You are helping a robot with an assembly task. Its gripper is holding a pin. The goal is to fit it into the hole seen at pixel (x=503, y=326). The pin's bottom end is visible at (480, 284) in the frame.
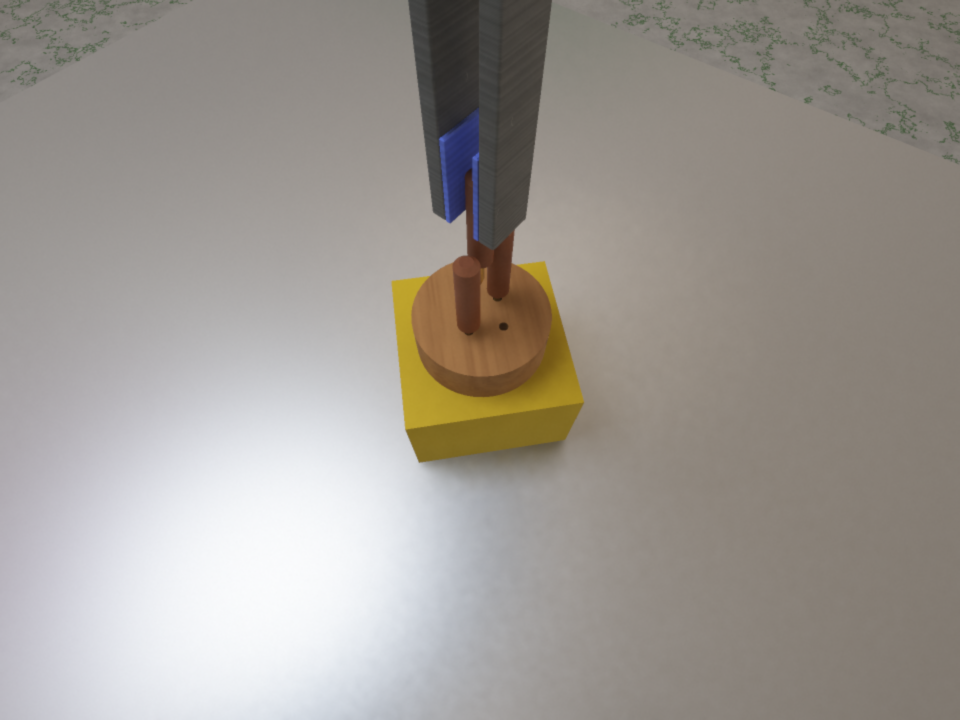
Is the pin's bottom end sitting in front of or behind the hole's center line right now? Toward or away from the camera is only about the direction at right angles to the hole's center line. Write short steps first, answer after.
Leading end at (480, 284), hole at (503, 326)
Gap along the axis ≈ 17.9 mm
Pushed straight in, it lands at (480, 311)
Its miss has a component of 13.6 px away from the viewer
Scale that way ≈ 2.22 px/mm
Offset = 13.6 / 2.22 = 6.1 mm
Final answer: Behind
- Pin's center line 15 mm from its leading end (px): (480, 257)
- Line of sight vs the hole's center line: 31°
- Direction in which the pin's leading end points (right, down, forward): [0.00, 0.46, 0.89]
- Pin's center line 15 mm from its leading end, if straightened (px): (480, 257)
